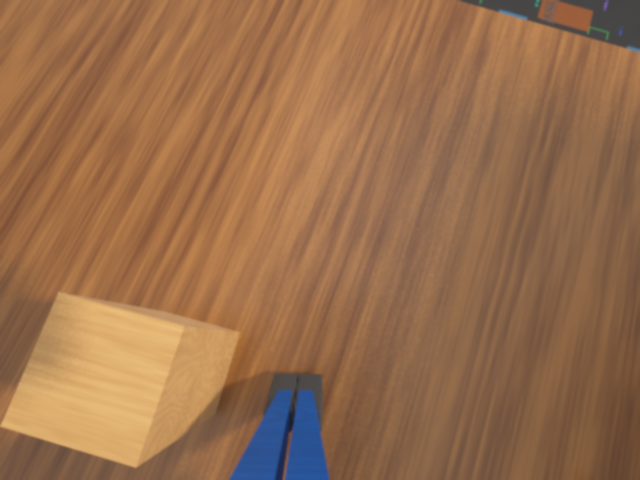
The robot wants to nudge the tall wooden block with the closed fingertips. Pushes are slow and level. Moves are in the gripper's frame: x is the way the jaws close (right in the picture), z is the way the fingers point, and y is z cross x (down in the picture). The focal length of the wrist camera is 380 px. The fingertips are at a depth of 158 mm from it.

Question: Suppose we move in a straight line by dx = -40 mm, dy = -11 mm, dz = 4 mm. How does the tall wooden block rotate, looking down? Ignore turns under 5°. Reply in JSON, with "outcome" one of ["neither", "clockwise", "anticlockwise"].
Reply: {"outcome": "anticlockwise"}
